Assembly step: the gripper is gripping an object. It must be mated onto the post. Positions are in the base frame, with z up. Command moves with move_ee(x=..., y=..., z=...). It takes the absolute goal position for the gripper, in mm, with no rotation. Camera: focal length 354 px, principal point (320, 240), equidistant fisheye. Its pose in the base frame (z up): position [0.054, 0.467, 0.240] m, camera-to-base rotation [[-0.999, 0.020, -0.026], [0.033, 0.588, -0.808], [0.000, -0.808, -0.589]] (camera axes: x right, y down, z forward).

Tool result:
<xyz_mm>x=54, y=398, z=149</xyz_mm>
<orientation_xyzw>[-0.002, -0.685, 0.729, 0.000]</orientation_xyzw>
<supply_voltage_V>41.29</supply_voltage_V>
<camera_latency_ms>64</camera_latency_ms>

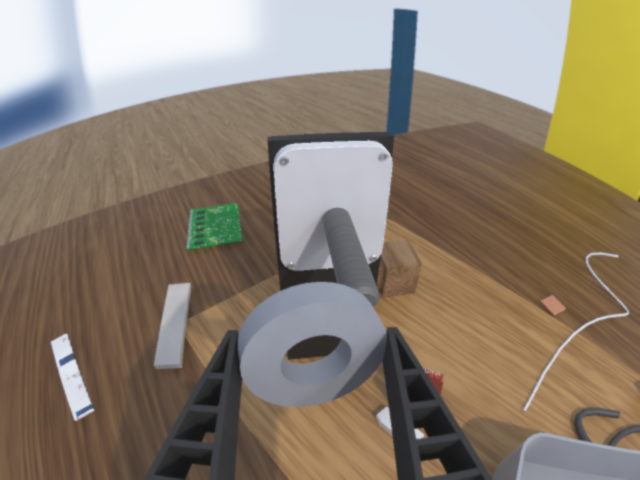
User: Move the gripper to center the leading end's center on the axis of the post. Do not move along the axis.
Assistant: move_ee(x=30, y=396, z=138)

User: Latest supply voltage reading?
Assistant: 41.29 V
